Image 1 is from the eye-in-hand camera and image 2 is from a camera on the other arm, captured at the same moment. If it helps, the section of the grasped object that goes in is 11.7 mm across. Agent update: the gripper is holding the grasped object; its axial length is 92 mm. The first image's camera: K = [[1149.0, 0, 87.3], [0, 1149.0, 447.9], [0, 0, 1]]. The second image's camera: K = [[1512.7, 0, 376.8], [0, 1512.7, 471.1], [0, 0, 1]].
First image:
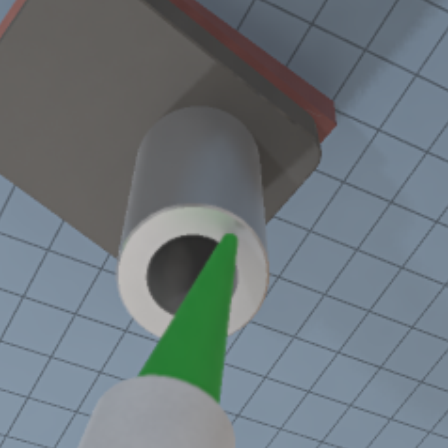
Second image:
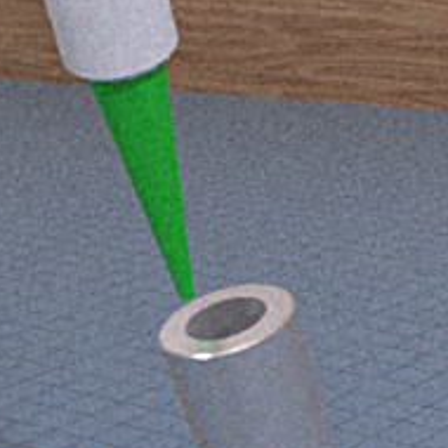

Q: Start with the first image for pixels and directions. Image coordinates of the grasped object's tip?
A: (230, 240)

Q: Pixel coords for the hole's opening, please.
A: (192, 277)

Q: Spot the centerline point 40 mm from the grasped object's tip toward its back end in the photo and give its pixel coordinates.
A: (170, 411)

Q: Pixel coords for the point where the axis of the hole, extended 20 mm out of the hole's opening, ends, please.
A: (188, 340)

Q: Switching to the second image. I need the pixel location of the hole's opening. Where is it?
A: (225, 318)

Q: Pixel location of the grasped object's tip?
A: (187, 296)

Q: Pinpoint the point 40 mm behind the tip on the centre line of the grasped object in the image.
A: (127, 76)

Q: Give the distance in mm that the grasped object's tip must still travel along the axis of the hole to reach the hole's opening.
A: 2.4 mm

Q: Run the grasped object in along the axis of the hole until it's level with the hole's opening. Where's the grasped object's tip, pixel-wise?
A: (191, 309)

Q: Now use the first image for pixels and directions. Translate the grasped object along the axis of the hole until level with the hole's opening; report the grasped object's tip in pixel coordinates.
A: (229, 233)

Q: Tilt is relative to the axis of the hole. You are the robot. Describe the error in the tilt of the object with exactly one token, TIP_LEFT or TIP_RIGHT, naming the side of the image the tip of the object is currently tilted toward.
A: TIP_RIGHT

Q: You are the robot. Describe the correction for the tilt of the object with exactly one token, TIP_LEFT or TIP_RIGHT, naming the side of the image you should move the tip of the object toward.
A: TIP_LEFT

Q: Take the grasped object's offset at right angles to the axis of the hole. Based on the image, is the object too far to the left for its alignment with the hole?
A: No

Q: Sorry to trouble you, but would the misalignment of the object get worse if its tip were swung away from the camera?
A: No

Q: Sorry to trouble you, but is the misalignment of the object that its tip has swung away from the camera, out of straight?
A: No

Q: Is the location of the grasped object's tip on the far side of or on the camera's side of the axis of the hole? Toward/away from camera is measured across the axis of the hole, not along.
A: camera's side

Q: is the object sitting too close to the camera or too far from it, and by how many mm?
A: too close to the camera, 6.8 mm

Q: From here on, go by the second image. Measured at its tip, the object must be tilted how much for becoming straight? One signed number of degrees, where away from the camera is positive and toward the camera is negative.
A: -12°

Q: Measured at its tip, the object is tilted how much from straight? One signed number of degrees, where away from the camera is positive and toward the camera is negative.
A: +12°

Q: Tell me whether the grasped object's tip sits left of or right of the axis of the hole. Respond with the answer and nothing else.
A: left

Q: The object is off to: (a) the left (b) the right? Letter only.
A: a
